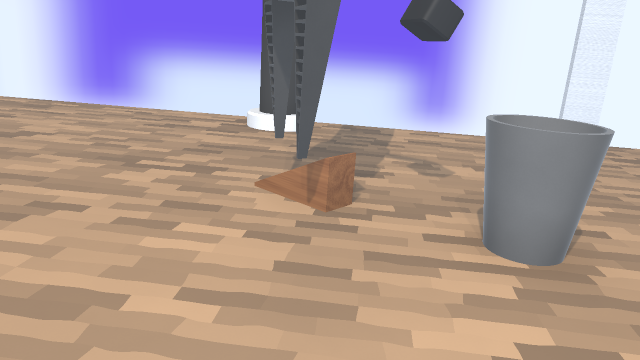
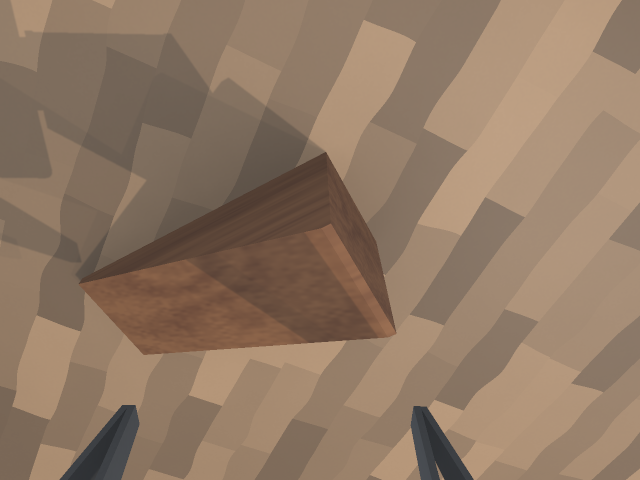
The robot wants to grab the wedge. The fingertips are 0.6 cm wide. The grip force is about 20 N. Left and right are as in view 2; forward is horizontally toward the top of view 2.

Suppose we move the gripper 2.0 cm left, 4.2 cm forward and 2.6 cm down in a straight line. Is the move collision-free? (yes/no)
no
